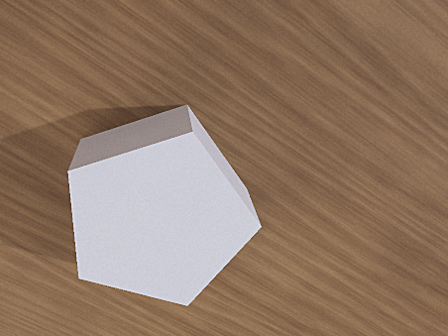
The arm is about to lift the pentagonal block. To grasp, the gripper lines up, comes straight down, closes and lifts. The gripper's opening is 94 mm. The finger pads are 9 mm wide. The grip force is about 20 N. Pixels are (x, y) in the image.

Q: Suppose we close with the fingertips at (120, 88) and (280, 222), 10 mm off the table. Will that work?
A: Yes.
